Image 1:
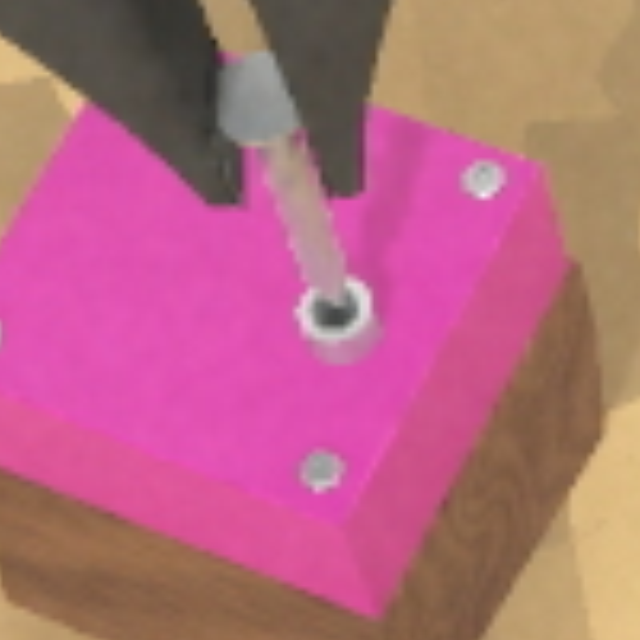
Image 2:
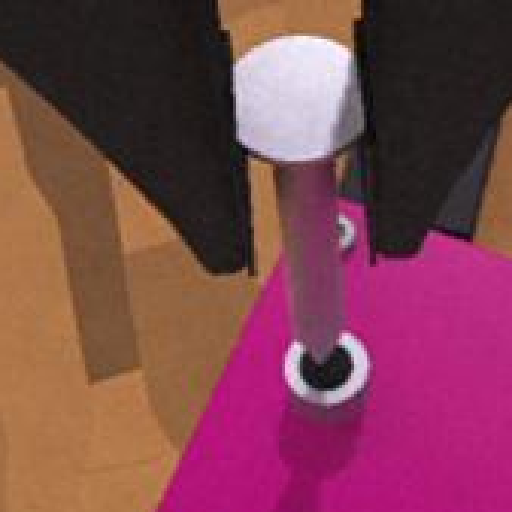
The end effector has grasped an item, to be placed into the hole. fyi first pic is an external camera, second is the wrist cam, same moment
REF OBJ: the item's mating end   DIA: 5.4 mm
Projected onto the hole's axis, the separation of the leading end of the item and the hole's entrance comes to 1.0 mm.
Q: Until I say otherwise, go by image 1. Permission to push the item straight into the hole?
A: Yes. It's lined up and straight, so push it straight in.
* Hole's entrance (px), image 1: x=335, y=308
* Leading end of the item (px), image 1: x=337, y=305
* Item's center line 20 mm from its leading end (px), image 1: x=307, y=223
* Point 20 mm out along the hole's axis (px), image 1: x=305, y=226
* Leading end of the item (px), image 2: x=321, y=360
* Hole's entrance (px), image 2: x=326, y=365
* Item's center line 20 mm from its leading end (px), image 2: x=313, y=272
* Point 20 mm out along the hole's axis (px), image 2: x=319, y=278
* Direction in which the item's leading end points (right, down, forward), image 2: [0.03, 0.36, 0.93]
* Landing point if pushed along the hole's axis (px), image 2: x=321, y=364
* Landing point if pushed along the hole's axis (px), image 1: x=339, y=309
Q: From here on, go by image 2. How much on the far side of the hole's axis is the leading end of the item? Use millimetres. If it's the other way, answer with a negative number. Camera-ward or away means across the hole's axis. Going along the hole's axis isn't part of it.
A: +0.2
